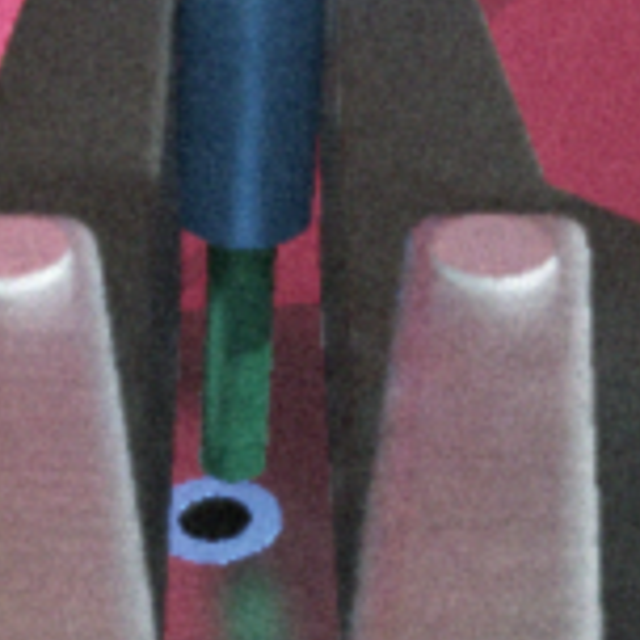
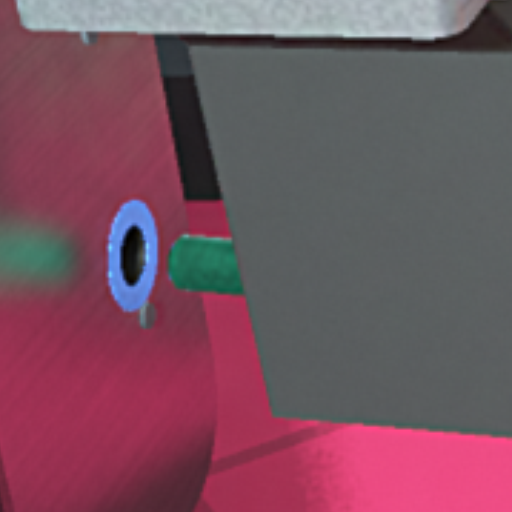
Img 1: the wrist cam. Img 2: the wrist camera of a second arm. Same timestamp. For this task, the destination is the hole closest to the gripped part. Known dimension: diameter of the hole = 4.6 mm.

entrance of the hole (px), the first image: [214, 519]
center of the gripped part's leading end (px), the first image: [231, 469]
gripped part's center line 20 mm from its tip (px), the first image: [245, 180]
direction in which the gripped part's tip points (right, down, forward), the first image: [-0.05, 0.86, 0.51]
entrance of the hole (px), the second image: [133, 255]
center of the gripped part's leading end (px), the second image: [176, 262]
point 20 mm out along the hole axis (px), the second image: [390, 269]
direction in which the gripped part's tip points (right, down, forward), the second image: [-0.89, -0.08, 0.44]
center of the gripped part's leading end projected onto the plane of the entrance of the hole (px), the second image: [125, 259]
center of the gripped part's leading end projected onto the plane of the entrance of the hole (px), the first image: [234, 522]
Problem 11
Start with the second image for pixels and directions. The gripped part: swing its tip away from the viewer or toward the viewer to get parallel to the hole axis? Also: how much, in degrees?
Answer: 4° toward
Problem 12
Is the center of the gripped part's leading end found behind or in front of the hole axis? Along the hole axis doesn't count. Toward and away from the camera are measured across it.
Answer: in front
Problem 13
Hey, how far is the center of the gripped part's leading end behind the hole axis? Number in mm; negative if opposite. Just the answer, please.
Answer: -1.2
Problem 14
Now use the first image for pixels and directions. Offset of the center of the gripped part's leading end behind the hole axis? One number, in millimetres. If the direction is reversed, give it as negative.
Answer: -0.4
